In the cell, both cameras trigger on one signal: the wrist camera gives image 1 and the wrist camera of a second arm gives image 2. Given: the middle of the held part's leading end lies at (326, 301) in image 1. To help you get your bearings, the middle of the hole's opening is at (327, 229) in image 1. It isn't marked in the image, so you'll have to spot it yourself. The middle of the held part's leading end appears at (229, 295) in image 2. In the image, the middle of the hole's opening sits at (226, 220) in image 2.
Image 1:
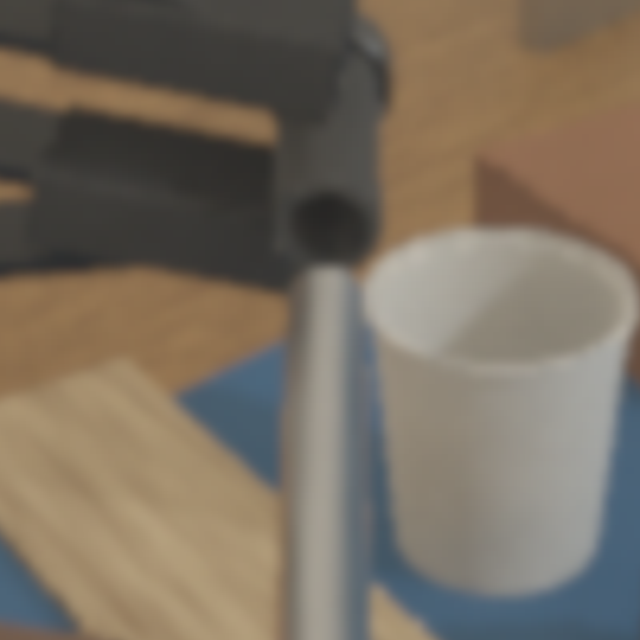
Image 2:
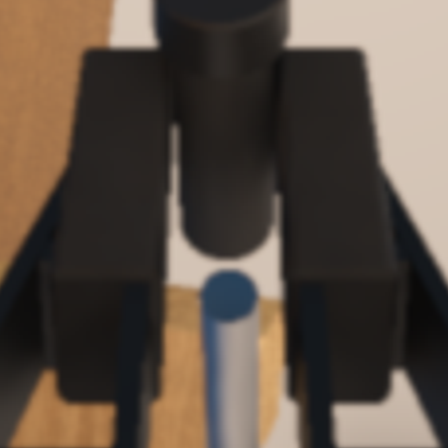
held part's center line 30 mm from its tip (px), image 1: (324, 543)
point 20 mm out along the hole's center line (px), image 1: (326, 363)
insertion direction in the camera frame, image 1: [-0.02, -0.35, 0.94]
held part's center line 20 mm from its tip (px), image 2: (231, 413)
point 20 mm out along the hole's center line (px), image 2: (229, 347)
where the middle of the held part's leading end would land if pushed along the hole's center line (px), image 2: (227, 221)
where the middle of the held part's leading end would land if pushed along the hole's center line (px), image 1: (326, 229)
